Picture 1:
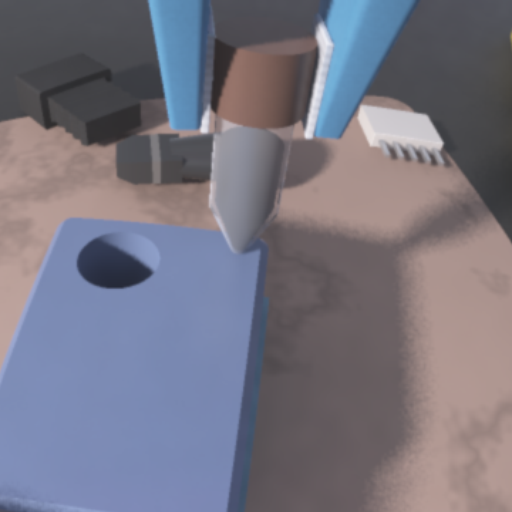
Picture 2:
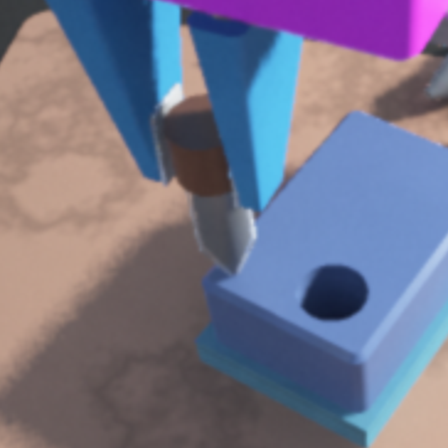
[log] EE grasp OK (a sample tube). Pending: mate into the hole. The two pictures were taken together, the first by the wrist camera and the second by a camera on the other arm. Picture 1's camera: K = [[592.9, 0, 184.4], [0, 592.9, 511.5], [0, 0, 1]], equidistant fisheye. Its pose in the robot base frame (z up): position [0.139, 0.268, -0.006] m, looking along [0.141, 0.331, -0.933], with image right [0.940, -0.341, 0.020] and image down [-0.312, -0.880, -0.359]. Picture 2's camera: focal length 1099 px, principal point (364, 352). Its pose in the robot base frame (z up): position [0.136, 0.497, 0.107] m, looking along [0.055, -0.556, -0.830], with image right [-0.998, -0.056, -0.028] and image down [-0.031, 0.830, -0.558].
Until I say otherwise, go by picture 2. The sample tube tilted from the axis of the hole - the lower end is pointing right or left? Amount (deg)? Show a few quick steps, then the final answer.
Lower end at (233, 270)
30 mm back along its center line: (214, 178)
If it were straight, that would be at (214, 178)
The difference has a component of 0.0 px right
At about 4.96 px/mm, that's 0.0 / 4.96 = 0.0 mm
Its upper end leans asin(0.0 / 30) = 0° that way
Answer: 0°

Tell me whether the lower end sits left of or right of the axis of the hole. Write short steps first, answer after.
Lower end at (233, 270), hole at (332, 292)
Gap along the axis ≈ 0.4 mm
Pushed straight in, it lands at (233, 271)
Its miss has a component of 95.3 px left
Scale that way ≈ 4.48 px/mm
Offset = 95.3 / 4.48 = 21.3 mm
Answer: left

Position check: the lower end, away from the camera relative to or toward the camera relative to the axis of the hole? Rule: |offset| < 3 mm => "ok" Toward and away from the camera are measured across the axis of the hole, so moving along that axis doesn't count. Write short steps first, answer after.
Picture 2: lower end at (233, 270), hole at (332, 292)
Picture 1: lower end at (238, 248), hole at (118, 259)
Let g be the gap along the axis, d the offset away from picture 2's camera, and s the offset to the right in picture 2
s ≈ -21.3 mm
In picture 2 it looks 6.8 mm out along the axis: 0.6 g + 0.8 d + 0.06 s = 6.8
In picture 1 it looks 0.2 mm out along the axis: 0.72 g - 0.63 d - 0.29 s = 0.2
Solving: g = 0.3 mm, d = 9.9 mm
Answer: away

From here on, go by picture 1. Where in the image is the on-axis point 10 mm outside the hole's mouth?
(114, 220)

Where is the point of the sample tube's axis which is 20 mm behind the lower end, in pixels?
(248, 167)

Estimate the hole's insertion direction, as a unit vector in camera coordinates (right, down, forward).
[-0.02, 0.36, 0.93]

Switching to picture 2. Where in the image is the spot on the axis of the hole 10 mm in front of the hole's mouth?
(330, 264)

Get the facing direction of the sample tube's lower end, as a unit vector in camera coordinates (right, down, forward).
[0.03, 0.56, 0.83]

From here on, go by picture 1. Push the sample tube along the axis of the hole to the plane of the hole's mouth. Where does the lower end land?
(238, 250)
